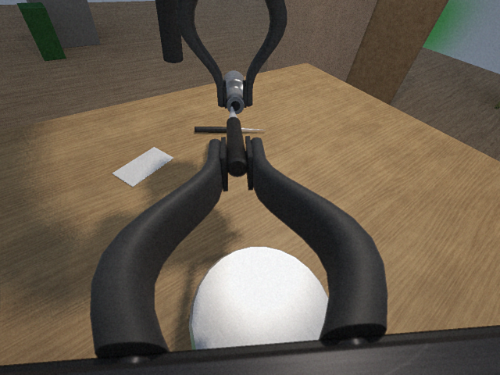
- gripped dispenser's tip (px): (231, 107)
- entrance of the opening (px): (235, 105)
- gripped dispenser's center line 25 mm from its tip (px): (232, 115)
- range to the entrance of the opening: 21.1 cm
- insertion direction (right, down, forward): [-0.07, -0.50, 0.87]
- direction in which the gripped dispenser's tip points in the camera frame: [-0.08, -0.49, 0.87]

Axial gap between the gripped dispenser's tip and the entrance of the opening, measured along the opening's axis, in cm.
Hard to tell from nearly end-on: about 0 to 2.1 cm. A side view would help.
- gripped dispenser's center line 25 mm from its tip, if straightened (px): (232, 115)
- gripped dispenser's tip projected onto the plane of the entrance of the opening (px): (231, 104)
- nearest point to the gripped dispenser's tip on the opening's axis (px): (235, 108)

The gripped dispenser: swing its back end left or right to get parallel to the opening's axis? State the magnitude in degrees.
1.0 degrees left

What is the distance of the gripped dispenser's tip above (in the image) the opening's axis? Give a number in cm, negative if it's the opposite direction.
0.1
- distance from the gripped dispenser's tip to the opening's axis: 0.3 cm
